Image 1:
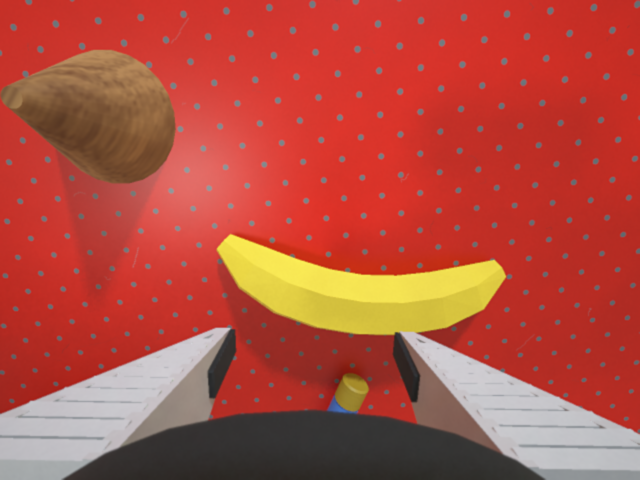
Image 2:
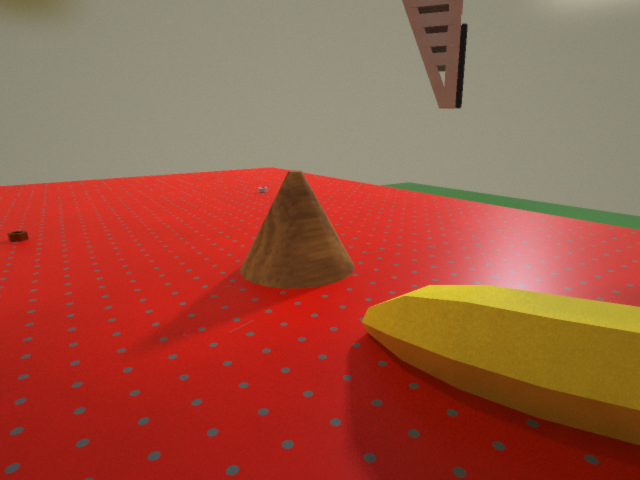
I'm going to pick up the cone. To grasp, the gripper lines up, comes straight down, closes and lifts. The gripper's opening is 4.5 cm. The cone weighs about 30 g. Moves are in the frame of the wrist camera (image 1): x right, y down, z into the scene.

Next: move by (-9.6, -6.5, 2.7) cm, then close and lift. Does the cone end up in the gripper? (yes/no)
no

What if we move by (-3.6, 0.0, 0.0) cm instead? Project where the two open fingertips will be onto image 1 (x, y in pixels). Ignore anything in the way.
(109, 340) and (267, 343)

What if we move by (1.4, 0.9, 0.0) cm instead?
(285, 372) and (442, 375)

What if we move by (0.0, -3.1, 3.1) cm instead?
(257, 233) and (374, 236)

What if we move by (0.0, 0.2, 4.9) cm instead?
(265, 309) and (367, 311)

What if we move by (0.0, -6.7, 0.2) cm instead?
(238, 108) and (391, 112)

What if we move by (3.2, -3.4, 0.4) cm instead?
(346, 220) and (496, 223)

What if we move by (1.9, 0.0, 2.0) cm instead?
(306, 321) and (434, 324)
